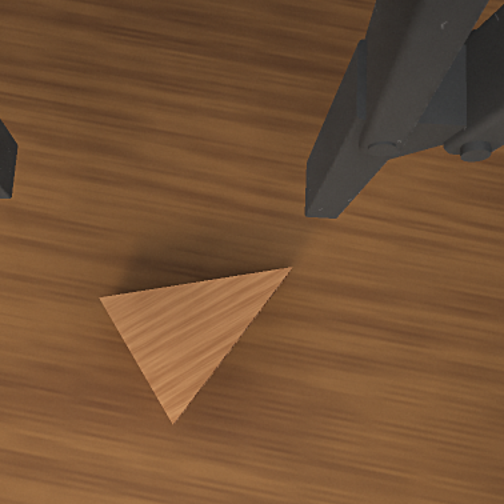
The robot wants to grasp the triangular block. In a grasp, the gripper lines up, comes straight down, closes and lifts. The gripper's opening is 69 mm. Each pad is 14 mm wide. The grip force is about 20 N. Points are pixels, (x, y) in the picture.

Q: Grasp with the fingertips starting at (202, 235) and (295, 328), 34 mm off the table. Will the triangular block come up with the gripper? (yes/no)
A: no
